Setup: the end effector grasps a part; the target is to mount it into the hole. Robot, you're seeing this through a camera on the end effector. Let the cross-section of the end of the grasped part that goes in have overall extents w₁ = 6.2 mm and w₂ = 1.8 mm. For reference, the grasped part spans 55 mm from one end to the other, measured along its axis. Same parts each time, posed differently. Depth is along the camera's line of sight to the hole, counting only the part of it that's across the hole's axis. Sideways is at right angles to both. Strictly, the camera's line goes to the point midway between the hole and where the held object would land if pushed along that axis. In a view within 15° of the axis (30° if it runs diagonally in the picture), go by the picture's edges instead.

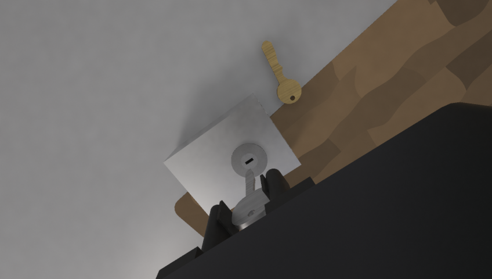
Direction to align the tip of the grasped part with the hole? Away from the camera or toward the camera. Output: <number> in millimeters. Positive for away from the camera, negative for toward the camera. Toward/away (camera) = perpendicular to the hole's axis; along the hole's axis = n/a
0

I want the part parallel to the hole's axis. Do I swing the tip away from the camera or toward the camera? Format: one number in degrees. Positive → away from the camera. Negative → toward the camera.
0.0

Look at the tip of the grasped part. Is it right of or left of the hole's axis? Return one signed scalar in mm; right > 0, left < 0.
0

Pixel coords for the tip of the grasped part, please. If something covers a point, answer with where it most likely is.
(249, 170)

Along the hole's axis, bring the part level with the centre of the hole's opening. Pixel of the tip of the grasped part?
(249, 161)

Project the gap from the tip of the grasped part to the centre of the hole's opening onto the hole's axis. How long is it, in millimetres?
17 mm

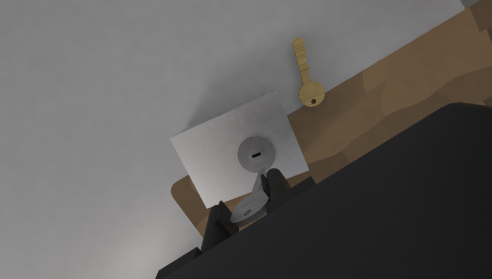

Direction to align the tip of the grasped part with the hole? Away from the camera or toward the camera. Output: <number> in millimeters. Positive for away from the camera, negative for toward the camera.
-5

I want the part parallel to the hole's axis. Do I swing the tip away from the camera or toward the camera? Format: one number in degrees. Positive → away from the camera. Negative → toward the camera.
3.3

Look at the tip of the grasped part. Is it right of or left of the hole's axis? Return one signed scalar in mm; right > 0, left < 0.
6

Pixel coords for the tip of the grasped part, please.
(264, 168)

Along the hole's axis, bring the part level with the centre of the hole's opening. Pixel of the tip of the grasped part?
(264, 162)

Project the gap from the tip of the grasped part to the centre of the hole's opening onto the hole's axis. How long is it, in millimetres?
12 mm

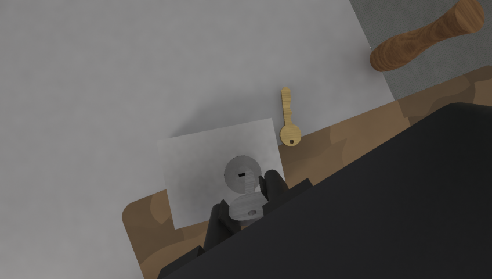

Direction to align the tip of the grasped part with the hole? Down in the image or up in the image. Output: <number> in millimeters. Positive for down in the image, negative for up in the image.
4

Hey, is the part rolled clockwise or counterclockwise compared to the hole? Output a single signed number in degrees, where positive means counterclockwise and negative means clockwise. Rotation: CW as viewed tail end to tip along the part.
3.6

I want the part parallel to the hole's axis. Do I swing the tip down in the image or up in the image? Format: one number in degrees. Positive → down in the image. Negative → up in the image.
18.5

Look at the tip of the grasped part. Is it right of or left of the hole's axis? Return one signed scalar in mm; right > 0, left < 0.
3

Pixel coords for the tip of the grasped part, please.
(249, 170)

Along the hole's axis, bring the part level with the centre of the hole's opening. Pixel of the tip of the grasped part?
(246, 169)

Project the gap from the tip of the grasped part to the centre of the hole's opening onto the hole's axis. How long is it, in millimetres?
Can't tell exactly from nearly end-on: probably 0 to 17 mm. A side view would settle it.

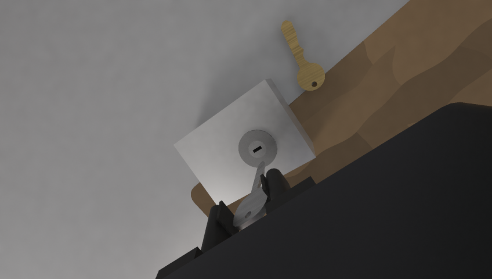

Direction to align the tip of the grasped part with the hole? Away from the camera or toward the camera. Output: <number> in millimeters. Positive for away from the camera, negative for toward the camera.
-4

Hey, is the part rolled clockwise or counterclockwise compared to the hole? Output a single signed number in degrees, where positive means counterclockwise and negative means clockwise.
7.2

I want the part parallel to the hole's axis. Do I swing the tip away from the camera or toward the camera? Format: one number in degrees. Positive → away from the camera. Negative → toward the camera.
6.9

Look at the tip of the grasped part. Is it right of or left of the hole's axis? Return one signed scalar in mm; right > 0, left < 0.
7

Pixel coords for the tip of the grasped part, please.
(262, 162)

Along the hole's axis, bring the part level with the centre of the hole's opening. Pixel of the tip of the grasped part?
(264, 158)

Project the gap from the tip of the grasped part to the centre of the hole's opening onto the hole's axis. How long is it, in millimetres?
8 mm

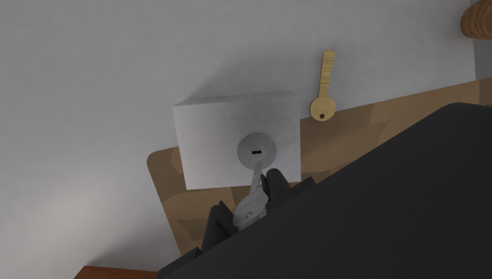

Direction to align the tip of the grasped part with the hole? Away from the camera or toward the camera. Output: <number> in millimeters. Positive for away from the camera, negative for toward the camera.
-5

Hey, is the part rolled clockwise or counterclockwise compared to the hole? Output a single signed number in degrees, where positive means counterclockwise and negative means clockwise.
35.4

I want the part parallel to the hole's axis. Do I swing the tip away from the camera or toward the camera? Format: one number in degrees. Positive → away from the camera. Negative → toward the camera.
5.3

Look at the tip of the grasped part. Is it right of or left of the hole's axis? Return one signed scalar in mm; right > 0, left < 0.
1

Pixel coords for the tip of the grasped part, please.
(259, 163)

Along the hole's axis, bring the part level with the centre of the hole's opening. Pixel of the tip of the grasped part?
(259, 158)

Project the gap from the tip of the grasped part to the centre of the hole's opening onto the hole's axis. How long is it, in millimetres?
8 mm
